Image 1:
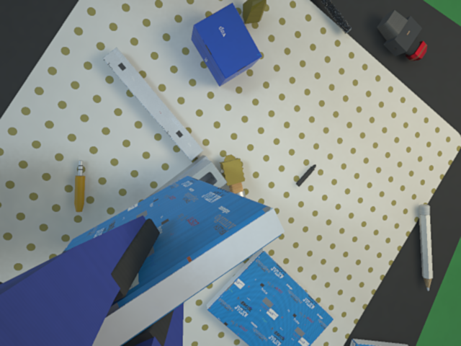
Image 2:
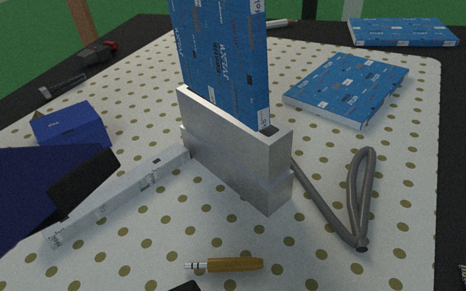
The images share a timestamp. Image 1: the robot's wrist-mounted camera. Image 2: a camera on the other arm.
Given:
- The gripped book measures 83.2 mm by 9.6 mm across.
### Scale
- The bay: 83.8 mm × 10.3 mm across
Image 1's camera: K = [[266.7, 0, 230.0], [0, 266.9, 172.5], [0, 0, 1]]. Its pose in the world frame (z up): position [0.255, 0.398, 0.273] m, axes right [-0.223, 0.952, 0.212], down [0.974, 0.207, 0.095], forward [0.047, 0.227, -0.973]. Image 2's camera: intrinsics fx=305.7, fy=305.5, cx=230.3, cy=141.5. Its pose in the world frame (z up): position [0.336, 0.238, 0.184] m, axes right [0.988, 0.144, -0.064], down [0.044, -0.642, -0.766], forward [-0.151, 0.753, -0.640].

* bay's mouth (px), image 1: (169, 210)
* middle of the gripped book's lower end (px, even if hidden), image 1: (137, 211)
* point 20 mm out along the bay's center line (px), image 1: (169, 217)
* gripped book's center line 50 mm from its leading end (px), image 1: (137, 231)
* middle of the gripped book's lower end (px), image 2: (220, 102)
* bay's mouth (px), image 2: (227, 106)
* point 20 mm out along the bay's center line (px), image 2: (225, 79)
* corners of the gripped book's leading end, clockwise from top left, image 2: (185, 84), (195, 81), (269, 127), (256, 132)
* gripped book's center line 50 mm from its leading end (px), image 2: (207, 9)
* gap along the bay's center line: 17.2 mm
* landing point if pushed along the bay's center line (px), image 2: (222, 126)
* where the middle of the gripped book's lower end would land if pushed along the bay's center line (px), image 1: (140, 205)
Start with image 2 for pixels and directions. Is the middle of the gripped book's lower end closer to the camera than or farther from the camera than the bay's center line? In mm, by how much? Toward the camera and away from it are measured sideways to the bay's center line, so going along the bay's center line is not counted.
closer, 21.2 mm
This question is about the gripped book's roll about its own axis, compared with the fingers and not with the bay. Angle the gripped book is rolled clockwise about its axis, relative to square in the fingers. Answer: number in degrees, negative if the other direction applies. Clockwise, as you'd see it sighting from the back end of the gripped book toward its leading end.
1
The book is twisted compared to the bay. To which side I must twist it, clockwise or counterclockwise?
Counterclockwise
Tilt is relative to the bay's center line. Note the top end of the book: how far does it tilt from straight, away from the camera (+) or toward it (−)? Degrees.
7°
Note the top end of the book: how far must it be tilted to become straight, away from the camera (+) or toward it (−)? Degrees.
-7°
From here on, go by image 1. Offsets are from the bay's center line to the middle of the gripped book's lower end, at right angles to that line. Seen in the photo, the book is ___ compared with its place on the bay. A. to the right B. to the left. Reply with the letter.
B
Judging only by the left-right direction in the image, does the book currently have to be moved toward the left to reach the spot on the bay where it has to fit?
No
